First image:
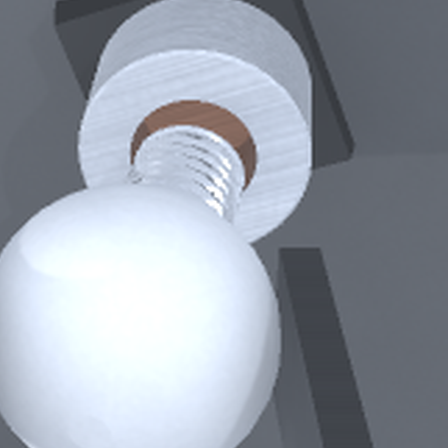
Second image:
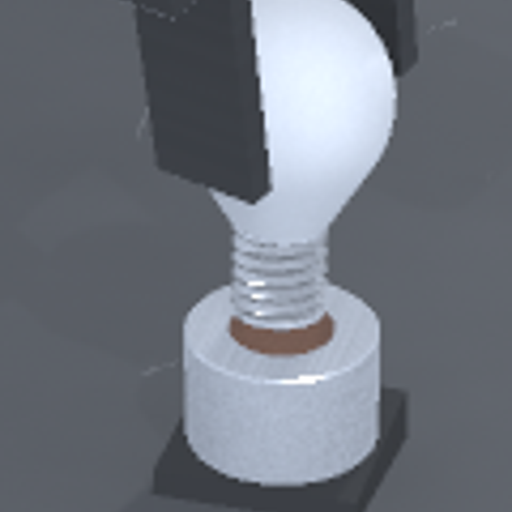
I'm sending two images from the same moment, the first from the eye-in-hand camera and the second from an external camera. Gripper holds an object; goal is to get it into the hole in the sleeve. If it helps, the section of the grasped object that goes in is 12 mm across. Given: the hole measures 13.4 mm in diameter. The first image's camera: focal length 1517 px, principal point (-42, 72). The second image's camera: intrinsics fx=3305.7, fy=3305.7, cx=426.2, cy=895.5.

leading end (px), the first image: (190, 170)
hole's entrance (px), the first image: (193, 156)
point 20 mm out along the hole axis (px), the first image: (178, 257)
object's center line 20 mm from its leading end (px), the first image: (147, 283)
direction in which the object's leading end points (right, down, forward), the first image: [0.33, -0.48, 0.81]
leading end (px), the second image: (277, 312)
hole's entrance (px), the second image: (282, 327)
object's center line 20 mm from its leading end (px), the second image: (281, 159)
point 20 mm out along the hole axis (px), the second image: (281, 185)
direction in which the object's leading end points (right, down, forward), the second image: [-0.05, 0.83, 0.55]
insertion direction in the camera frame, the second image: [-0.03, 0.74, 0.67]
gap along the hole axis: 1.9 mm
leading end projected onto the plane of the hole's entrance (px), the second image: (277, 325)
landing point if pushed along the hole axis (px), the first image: (192, 162)
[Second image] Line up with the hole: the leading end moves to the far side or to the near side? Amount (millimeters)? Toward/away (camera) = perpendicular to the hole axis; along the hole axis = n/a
0.5 mm to the near side
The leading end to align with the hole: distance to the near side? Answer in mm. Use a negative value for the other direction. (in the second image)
0.5
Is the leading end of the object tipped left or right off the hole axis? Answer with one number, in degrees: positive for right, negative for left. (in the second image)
-1
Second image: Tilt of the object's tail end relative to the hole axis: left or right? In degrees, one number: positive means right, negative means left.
1
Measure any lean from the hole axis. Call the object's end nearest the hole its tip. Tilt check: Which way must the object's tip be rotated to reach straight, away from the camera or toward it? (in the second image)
The tip must be rotated 8° away from the camera.
